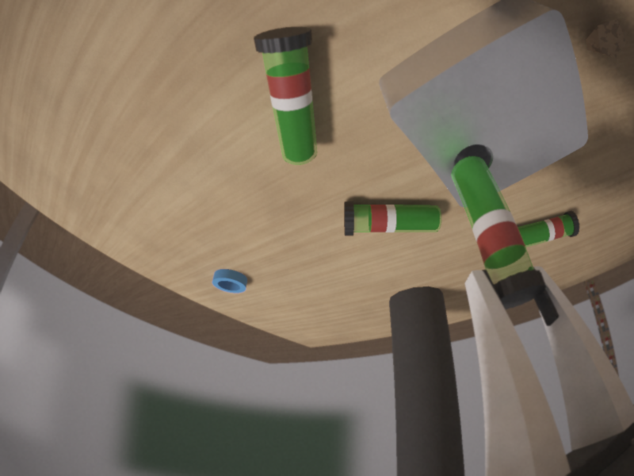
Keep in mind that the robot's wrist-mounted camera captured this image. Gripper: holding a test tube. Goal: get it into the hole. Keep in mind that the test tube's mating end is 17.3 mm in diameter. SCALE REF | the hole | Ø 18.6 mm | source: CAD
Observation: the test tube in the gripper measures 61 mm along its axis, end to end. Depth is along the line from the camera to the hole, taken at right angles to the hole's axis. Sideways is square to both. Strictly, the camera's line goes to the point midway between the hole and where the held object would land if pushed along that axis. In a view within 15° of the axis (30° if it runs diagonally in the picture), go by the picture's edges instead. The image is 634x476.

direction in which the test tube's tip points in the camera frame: [0.00, -0.83, 0.56]
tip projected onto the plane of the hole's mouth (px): (467,167)
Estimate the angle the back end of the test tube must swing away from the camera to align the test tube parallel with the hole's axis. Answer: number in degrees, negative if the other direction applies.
-2
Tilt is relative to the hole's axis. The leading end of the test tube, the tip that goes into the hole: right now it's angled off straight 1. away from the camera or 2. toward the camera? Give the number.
2
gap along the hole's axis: 1 mm
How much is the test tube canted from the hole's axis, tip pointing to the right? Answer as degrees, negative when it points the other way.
-1
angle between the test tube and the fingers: 13°
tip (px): (468,169)
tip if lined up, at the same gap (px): (474,164)
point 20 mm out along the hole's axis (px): (489,194)
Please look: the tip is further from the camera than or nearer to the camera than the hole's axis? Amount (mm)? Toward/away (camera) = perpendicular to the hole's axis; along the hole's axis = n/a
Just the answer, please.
further, 1 mm
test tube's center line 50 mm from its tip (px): (509,269)
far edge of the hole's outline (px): (479,174)
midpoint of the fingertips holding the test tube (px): (505,272)
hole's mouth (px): (473,161)
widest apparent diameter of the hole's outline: 39 px
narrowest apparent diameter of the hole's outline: 29 px
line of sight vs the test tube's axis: 49°
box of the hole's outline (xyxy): [454, 145, 491, 176]
